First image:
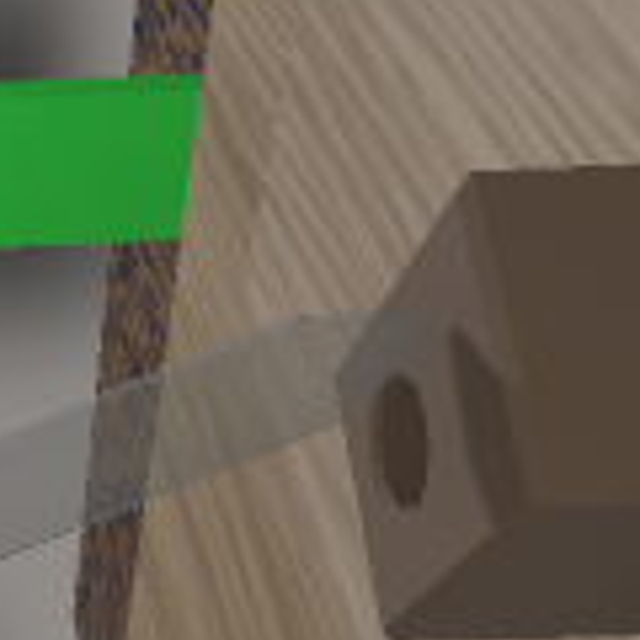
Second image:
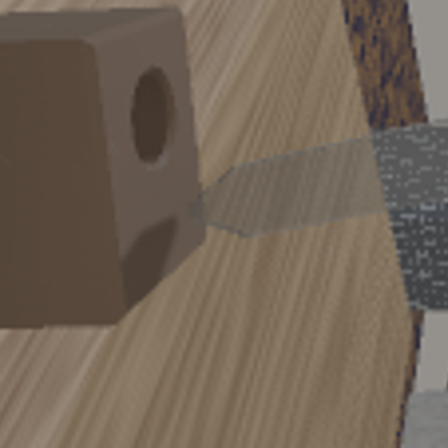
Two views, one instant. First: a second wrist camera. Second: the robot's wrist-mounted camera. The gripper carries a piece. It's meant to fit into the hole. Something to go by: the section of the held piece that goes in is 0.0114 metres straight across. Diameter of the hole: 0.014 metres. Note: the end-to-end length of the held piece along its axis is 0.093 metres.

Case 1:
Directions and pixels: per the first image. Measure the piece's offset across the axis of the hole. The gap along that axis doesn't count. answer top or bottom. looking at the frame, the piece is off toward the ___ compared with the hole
top
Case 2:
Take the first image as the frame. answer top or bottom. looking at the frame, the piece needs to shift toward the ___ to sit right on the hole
bottom
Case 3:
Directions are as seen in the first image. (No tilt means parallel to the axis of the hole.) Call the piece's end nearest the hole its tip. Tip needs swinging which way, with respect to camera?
Away from the camera.
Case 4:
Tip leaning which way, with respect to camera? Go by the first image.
Toward the camera.
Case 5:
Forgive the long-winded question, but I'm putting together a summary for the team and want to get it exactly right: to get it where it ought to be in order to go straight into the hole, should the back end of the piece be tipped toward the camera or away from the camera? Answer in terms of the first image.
Toward
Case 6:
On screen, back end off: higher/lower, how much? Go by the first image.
Lower, 21°
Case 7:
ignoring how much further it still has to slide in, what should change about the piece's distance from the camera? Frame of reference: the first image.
make it farther
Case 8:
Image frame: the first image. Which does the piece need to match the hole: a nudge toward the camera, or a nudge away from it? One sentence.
It needs a nudge away from the camera.
